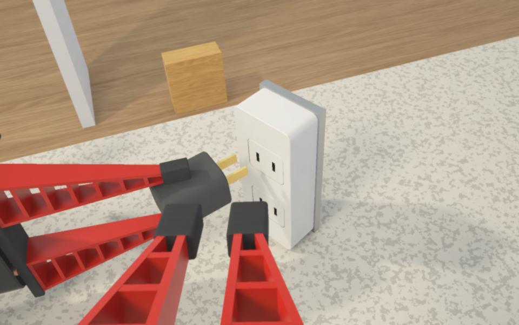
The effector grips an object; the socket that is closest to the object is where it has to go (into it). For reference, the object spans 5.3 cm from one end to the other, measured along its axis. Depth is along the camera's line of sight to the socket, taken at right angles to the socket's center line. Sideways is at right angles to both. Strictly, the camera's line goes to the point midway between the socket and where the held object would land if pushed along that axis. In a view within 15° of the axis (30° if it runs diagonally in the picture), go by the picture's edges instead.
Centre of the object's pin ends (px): (241, 163)
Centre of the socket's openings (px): (265, 162)
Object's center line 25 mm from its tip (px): (204, 183)
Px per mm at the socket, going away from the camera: 0.9
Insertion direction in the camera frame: [0.70, -0.52, 0.49]
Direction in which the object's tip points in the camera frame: [0.84, -0.45, 0.30]
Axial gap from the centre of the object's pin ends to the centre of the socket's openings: 10.1 mm
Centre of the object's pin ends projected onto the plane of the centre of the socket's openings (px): (253, 154)
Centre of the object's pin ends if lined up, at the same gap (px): (253, 171)

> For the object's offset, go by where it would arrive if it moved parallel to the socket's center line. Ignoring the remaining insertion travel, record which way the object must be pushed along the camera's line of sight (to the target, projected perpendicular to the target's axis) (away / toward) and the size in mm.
Toward, 5.7 mm

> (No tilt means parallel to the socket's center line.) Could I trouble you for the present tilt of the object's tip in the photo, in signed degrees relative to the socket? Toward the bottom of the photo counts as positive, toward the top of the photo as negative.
+8°

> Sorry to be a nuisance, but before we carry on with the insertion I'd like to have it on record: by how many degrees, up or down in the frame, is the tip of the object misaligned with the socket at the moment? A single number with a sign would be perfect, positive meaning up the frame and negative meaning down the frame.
-8°

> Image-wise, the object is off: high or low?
High

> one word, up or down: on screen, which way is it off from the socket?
up

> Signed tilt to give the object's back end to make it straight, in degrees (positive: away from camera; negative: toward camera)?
-12°
